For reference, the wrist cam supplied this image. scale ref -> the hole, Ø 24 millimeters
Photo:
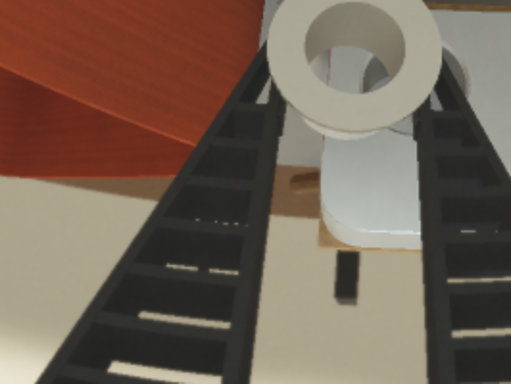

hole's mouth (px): (414, 83)
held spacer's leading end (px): (347, 85)
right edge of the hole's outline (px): (466, 90)
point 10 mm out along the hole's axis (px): (419, 68)
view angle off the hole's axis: 20 deg
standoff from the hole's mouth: 18.9 mm
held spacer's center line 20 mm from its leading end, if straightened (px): (348, 50)
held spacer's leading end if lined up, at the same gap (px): (422, 54)
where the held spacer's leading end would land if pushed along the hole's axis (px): (346, 112)
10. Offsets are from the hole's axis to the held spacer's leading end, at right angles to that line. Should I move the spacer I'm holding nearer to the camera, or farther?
I should move it farther.
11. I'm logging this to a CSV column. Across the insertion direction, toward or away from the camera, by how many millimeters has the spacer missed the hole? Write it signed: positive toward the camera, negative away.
9.5
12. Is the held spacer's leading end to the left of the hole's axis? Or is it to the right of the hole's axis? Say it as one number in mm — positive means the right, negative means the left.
-14.3
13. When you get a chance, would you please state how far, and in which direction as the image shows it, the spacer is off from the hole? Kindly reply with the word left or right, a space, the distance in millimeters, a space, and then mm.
left 14.3 mm
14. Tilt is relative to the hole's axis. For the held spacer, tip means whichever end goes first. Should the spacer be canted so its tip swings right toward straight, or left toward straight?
Right
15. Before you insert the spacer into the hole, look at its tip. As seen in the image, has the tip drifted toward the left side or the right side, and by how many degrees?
The left side, 3 degrees
